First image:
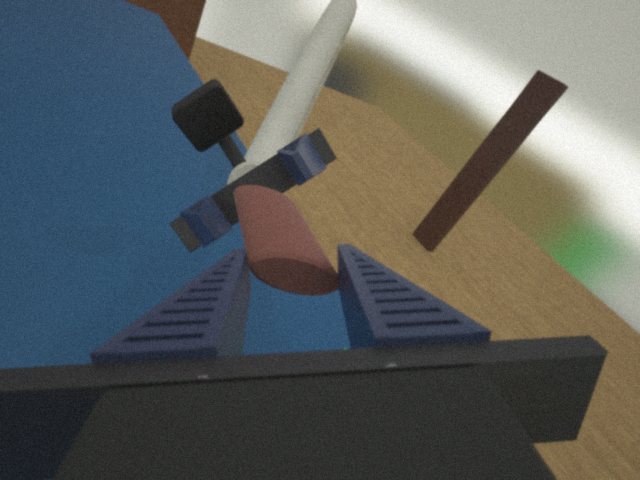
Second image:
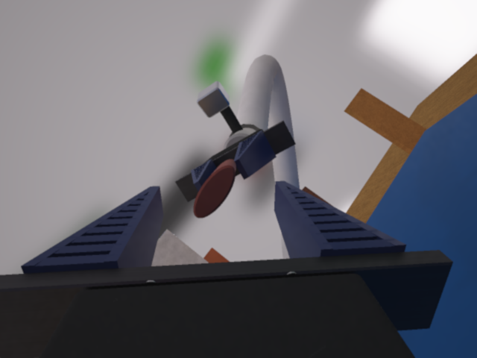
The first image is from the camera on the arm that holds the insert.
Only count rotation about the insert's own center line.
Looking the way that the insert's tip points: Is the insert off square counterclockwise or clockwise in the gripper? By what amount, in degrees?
25° clockwise
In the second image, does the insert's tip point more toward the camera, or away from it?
toward
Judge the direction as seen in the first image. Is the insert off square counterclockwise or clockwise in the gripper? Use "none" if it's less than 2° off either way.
clockwise
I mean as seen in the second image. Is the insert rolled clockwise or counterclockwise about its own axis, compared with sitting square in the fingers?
counterclockwise
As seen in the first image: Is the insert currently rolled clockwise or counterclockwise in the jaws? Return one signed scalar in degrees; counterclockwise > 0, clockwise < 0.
-25
